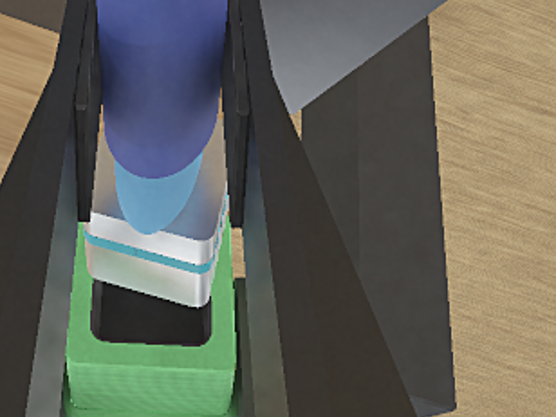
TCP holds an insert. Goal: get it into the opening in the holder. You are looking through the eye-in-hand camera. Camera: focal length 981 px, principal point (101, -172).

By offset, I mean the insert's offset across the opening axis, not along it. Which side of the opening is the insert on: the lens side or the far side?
the lens side
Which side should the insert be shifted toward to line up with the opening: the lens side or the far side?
the far side
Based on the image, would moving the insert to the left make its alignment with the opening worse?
No
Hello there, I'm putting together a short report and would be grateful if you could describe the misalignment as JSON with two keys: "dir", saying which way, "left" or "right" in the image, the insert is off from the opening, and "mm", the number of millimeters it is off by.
{"dir": "right", "mm": 1.2}
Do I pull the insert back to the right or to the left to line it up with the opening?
left
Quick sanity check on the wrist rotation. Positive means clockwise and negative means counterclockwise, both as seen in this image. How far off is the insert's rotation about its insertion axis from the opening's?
13.3°
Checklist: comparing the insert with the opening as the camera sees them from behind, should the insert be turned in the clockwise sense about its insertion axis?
No
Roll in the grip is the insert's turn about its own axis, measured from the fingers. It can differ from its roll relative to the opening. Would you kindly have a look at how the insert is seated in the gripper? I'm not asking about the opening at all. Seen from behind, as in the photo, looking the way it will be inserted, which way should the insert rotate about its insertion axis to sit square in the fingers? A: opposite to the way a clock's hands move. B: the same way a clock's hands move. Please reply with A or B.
A
